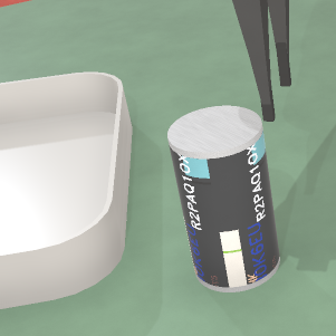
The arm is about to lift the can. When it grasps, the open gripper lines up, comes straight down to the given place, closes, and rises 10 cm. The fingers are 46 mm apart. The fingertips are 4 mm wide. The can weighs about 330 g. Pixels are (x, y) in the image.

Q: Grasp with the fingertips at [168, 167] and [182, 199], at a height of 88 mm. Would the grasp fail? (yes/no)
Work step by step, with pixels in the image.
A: Way in: clear.
The fingers overlap it by 34 mm from their tips.
They meet a corner or a slope.
That's too steep for friction to hold.
Answer: yes
